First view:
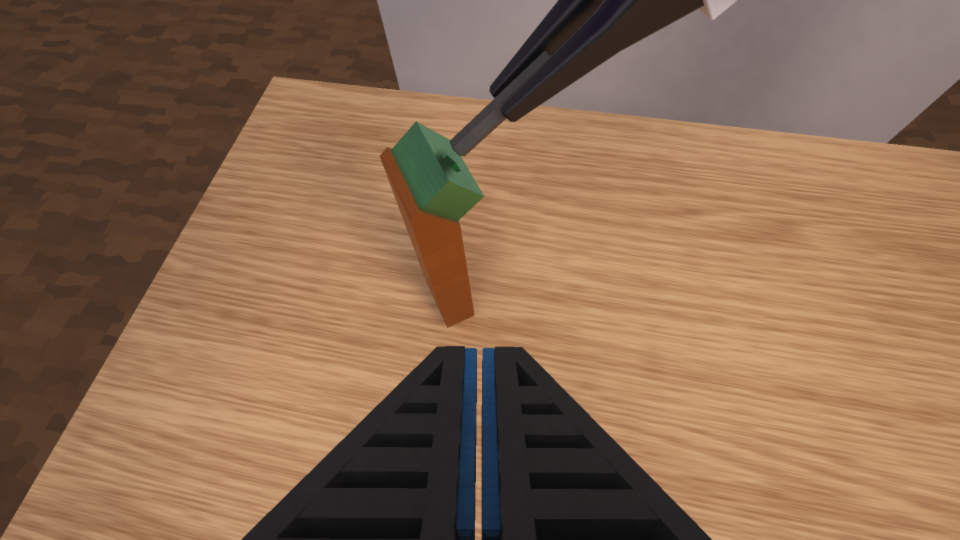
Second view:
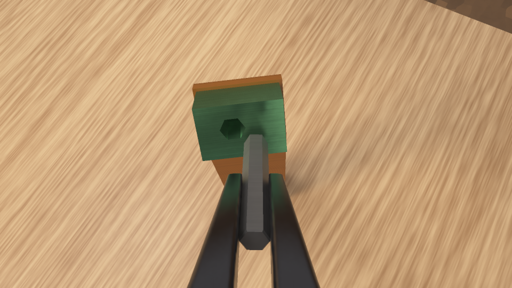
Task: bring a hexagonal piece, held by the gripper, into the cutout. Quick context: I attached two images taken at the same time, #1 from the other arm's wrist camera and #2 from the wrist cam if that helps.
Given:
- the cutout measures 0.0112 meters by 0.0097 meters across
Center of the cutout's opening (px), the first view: (451, 163)
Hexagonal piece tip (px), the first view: (456, 149)
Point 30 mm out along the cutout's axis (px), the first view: (498, 114)
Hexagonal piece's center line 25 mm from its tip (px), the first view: (496, 112)
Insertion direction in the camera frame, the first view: [-0.70, 0.59, 0.41]
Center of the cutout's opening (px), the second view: (232, 129)
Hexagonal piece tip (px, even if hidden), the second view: (256, 142)
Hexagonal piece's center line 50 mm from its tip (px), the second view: (254, 225)
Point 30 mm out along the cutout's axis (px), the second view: (231, 168)
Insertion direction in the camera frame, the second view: [-0.05, -0.50, 0.86]
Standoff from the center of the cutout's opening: 3.0 mm
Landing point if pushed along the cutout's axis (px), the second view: (255, 139)
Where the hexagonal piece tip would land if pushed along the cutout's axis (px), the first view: (452, 153)
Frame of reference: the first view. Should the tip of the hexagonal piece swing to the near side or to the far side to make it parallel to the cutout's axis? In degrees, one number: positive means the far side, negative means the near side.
-1
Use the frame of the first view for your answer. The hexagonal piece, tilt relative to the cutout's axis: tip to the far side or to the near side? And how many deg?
Far side, 1 deg
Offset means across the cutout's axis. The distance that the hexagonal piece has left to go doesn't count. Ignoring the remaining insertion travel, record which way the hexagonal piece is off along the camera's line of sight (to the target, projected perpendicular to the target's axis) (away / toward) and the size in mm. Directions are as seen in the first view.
Away, 10.7 mm
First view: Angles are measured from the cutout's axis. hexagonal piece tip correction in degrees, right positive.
3
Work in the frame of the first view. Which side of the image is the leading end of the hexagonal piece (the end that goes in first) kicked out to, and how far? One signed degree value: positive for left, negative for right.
3°
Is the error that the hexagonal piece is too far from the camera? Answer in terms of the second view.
Yes
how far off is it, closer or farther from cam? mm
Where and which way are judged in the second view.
farther, 5.2 mm
